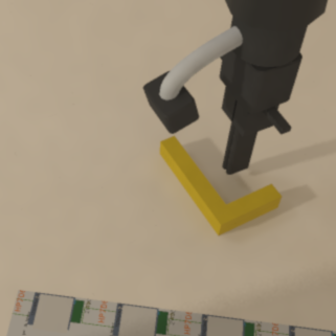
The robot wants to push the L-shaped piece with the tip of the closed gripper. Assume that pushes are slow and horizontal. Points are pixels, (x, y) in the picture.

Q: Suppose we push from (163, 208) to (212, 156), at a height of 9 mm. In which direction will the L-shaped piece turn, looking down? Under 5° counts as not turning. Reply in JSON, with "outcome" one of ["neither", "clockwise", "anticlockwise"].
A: {"outcome": "clockwise"}
